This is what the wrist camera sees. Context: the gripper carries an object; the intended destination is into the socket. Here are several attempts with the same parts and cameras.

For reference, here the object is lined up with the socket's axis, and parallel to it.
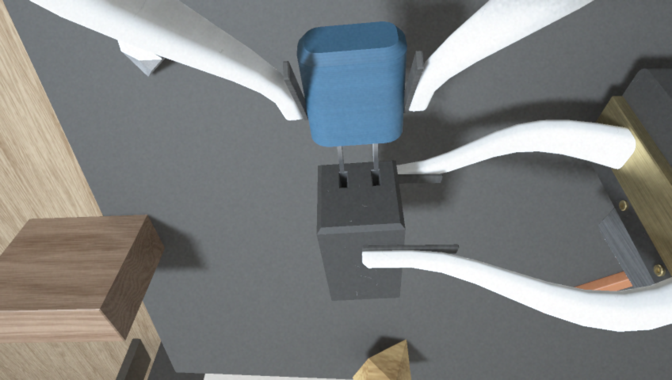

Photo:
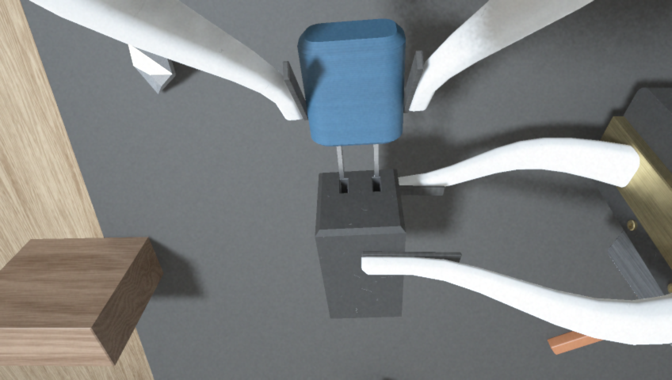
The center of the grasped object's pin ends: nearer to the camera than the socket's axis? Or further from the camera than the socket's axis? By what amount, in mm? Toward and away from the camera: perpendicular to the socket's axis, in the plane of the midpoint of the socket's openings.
2.4 mm nearer

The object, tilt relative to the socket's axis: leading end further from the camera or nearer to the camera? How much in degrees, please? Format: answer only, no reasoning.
1 degree nearer
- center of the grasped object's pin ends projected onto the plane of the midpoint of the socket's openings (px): (360, 189)
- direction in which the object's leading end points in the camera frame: [0.08, 0.73, 0.68]

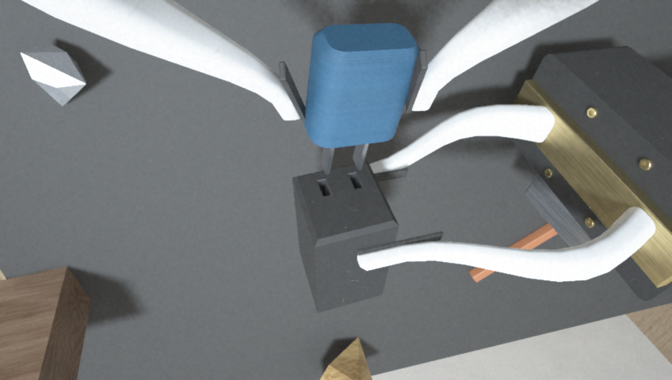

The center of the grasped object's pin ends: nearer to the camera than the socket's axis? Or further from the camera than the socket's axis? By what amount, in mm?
2.0 mm further

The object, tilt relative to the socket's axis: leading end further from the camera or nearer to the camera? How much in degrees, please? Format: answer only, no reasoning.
1 degree nearer
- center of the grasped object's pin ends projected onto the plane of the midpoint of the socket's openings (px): (340, 180)
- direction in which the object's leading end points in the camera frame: [-0.14, 0.63, 0.77]

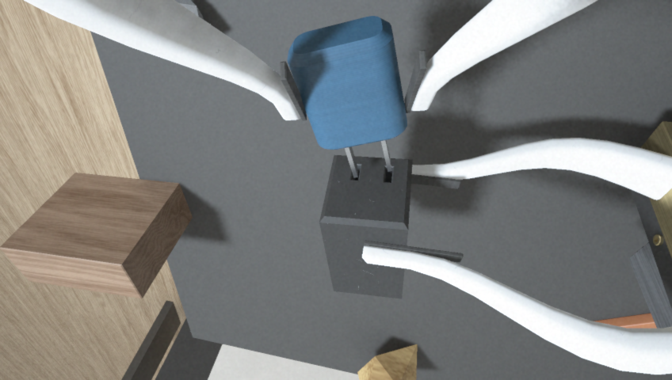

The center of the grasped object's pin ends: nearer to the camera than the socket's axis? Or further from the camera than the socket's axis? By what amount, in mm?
3.2 mm nearer

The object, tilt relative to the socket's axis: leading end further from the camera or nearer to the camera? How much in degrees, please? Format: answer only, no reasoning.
5 degrees nearer
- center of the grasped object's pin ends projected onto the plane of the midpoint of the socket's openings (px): (372, 179)
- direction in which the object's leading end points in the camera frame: [0.25, 0.67, 0.70]

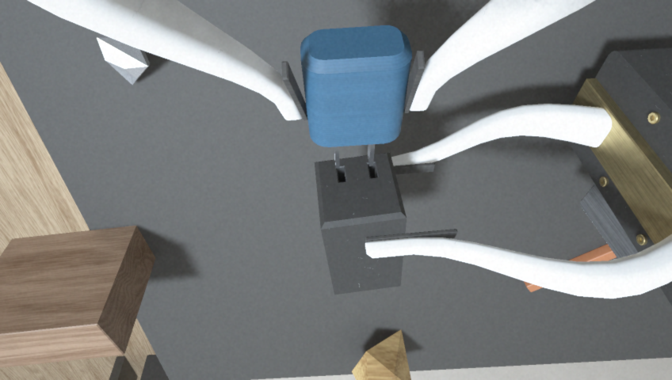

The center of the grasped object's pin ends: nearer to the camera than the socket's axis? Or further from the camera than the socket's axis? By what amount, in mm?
1.9 mm nearer

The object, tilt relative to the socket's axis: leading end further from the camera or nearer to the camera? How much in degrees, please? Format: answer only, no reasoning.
5 degrees further
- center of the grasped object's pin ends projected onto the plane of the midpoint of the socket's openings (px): (354, 176)
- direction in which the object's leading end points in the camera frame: [0.03, 0.55, 0.84]

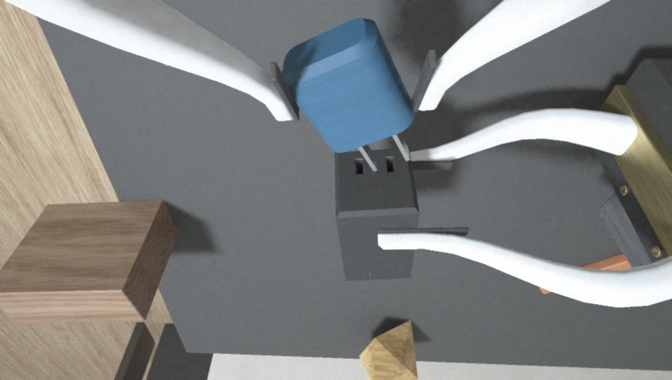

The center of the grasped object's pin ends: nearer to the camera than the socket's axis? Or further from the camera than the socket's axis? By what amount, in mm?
8.7 mm nearer
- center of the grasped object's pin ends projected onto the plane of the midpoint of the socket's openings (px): (390, 182)
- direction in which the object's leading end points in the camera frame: [0.45, 0.55, 0.71]

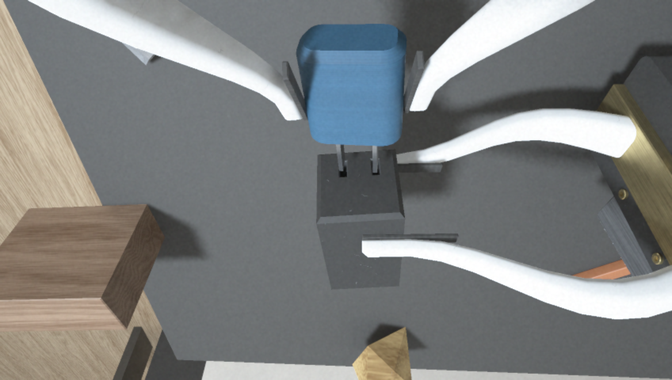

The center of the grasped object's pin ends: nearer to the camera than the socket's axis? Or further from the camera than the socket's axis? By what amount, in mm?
2.9 mm nearer

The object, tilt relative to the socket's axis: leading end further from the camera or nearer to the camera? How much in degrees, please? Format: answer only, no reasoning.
2 degrees nearer
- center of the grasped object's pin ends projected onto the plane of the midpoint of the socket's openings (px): (359, 173)
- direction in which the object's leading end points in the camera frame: [0.08, 0.62, 0.78]

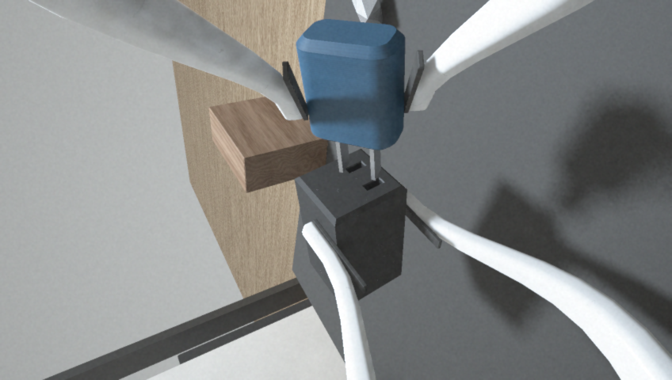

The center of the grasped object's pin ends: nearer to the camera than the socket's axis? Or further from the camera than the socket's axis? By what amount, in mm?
9.0 mm nearer

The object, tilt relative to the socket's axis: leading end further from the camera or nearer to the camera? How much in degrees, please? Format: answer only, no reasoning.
1 degree further
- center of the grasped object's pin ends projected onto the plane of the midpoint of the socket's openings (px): (361, 190)
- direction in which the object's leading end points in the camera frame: [0.10, 0.69, 0.71]
